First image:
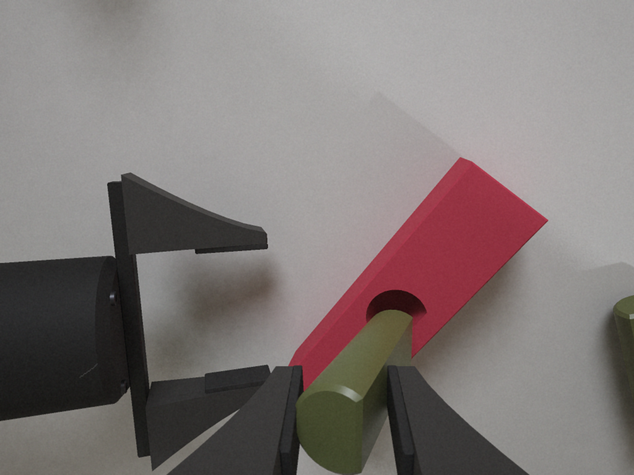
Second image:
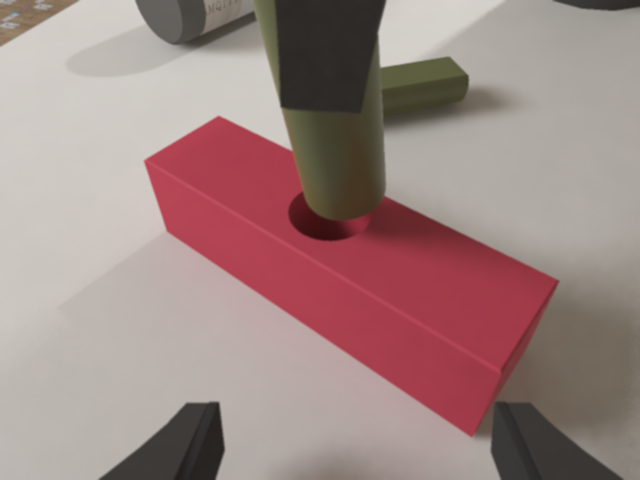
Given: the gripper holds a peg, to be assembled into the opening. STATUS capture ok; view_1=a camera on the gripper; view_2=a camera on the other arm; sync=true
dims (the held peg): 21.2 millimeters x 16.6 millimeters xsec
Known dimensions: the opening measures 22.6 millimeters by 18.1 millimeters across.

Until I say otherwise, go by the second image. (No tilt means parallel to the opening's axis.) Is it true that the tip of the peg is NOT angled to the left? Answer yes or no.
yes
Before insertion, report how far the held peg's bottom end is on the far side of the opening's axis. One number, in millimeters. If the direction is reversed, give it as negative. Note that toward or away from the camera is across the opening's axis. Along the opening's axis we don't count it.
-0.1
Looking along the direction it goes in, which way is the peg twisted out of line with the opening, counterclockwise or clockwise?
It's twisted 38° counterclockwise out of line.
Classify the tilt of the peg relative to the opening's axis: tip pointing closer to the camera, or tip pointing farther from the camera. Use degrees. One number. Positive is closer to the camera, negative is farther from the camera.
-11
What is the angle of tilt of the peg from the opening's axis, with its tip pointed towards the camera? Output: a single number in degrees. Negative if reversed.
-11
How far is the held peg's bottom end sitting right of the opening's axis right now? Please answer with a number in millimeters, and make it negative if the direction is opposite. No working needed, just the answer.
+4.0
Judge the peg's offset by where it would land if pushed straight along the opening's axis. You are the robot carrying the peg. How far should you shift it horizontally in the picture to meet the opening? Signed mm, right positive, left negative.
-4.0 mm
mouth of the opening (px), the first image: [396, 318]
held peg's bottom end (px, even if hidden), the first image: [395, 337]
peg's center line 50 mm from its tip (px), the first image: [350, 406]
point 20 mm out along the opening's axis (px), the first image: [395, 344]
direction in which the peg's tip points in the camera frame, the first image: [0.39, -0.11, 0.91]
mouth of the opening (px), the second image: [329, 211]
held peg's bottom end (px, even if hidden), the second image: [345, 189]
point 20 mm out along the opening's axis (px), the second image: [329, 150]
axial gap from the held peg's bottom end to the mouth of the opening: 7.7 mm
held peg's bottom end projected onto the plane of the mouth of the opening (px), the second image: [344, 211]
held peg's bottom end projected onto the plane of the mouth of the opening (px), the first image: [395, 328]
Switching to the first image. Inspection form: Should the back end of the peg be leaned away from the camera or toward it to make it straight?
The back end should be leaned 7° away from the camera.
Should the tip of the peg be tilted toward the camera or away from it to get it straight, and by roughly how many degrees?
Toward the camera, 7°
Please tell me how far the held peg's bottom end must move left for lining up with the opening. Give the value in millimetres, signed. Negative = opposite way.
-0.1
